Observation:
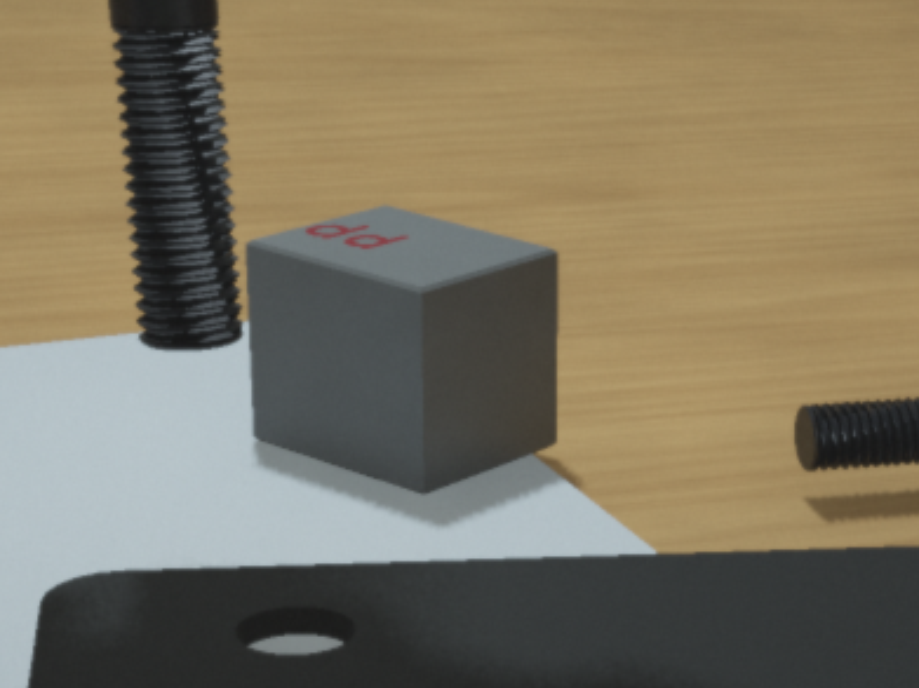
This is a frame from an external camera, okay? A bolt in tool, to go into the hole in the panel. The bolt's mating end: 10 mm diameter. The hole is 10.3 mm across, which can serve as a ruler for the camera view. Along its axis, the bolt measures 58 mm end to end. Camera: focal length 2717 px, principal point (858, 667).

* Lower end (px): (191, 339)
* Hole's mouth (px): (295, 629)
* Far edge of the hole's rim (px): (294, 606)
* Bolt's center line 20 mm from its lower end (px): (173, 128)
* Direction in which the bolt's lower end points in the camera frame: [-0.01, 0.93, 0.36]
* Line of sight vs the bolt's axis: 76 degrees
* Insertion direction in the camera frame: [-0.05, 0.91, 0.41]
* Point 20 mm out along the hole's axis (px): (288, 410)
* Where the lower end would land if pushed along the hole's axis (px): (199, 489)
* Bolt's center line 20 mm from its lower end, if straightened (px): (181, 131)
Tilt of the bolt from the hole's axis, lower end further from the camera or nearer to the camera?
Nearer
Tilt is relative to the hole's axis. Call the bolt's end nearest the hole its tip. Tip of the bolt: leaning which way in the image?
Right
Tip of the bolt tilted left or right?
Right
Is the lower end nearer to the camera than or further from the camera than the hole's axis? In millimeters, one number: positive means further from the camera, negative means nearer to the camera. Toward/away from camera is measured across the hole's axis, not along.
+34.9
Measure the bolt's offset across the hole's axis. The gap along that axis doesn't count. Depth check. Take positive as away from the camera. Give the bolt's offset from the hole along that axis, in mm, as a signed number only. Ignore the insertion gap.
+34.9
